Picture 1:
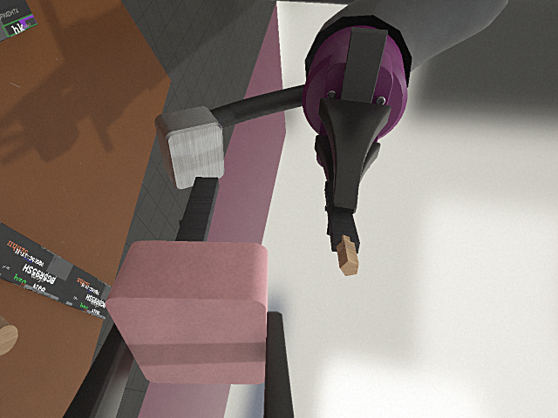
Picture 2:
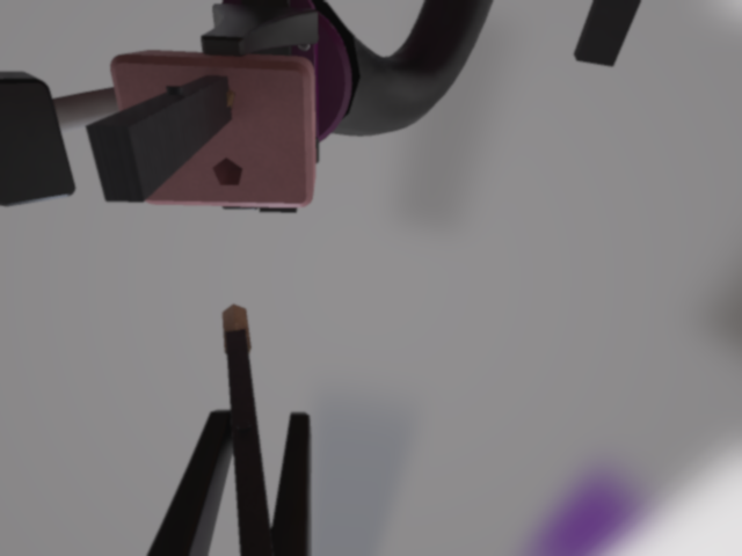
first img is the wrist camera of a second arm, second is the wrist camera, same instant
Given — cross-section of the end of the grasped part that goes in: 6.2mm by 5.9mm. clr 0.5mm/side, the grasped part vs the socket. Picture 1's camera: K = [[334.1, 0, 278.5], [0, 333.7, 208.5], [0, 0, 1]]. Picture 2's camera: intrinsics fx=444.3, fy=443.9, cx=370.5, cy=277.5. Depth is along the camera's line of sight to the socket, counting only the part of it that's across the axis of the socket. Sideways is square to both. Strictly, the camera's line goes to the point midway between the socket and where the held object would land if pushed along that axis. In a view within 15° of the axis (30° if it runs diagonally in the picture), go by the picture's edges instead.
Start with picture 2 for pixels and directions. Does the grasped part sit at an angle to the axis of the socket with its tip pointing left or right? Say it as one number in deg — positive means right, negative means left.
-14
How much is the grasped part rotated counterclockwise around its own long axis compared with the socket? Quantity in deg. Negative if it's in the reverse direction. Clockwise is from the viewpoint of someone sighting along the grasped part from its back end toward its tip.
1
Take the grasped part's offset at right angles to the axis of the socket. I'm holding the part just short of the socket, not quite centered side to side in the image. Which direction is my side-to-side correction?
Leftward.
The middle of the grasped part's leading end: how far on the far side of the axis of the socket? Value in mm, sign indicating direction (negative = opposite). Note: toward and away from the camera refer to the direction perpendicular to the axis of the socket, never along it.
31.1
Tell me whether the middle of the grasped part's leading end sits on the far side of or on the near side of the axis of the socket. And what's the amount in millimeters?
far side, 31.1 mm
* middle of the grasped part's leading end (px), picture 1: (349, 269)
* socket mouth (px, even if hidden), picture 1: (236, 292)
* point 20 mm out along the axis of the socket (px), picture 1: (242, 242)
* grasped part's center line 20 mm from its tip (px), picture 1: (343, 235)
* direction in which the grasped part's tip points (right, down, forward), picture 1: [-0.07, 0.45, -0.89]
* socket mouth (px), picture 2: (228, 172)
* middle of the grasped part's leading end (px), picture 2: (234, 312)
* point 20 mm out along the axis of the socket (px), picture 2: (207, 201)
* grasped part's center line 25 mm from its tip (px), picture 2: (241, 382)
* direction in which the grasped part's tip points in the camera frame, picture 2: [-0.30, -0.55, 0.78]
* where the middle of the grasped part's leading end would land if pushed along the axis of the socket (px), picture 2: (241, 294)
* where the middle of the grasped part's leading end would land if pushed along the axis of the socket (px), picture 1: (354, 294)
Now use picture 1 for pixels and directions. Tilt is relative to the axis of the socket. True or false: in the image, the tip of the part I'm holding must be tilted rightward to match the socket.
True
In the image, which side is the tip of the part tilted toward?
Left
